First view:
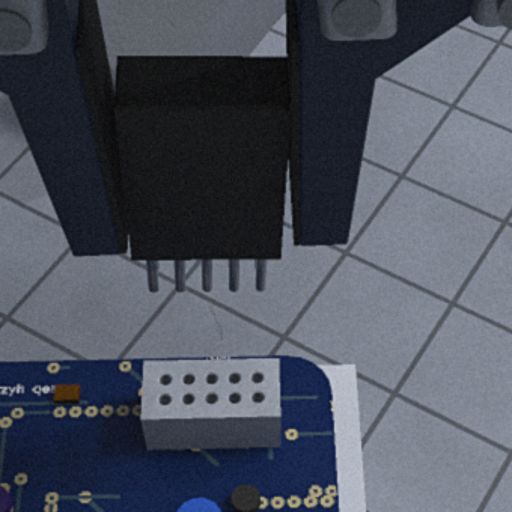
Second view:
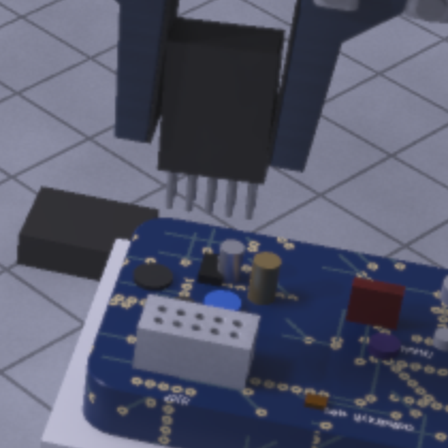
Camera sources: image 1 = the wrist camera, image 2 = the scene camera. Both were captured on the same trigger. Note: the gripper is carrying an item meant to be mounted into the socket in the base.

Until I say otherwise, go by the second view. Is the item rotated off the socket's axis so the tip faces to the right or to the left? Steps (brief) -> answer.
Tip at (210, 206)
30 mm back along its center line: (223, 59)
If it were straight, that would be at (230, 61)
The difference has a component of 7.3 px to the left
At about 6.04 px/mm, that's 7.3 / 6.04 = 1.2 mm
Its back end leans asin(1.2 / 30) = 2° that way, so its tip points to the right
=> Right
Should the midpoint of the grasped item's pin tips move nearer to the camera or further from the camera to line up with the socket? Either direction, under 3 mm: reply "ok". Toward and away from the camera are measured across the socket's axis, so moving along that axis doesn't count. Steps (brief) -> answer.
The second view: tip at (210, 206), socket at (199, 321)
The first view: tip at (207, 277), socket at (211, 388)
Let g be the gap along the axis, d the offset away from the second view's camera, and s the offset to the right in the second view
s ≈ -0.9 mm
In the second view it looks 20.3 mm out along the axis: 0.79 g + 0.62 d = 20.3
In the first view it looks 14.7 mm out along the axis: 0.52 g - 0.85 d - 0.01 s = 14.7
Solving: g = 26.5 mm, d = -1.1 mm
=> ok
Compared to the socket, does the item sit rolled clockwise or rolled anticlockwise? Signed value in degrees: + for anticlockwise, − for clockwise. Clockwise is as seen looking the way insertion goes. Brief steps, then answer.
Across its tip, its midline runs from (167, 200) to (253, 212)
Matched to the socket, that would run from (167, 200) to (253, 213)
So it's rolled about 1° anticlockwise
=> 1
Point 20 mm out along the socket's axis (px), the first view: (203, 312)
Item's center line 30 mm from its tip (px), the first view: (203, 113)
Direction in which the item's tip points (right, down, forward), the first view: [-0.05, 0.54, 0.84]
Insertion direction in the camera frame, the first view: [-0.01, 0.54, 0.84]
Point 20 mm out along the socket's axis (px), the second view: (211, 234)
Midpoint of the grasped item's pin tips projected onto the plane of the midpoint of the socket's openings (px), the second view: (193, 324)
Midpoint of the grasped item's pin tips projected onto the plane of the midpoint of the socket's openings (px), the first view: (216, 382)
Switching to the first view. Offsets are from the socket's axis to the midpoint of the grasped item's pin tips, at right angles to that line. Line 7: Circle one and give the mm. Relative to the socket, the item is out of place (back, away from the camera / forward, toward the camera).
Back, away from the camera, 1.0 mm
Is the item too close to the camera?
No.
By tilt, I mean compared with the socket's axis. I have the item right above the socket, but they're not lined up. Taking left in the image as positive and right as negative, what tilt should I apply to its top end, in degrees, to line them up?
2°
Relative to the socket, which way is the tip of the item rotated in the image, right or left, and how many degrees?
Left, 2 degrees
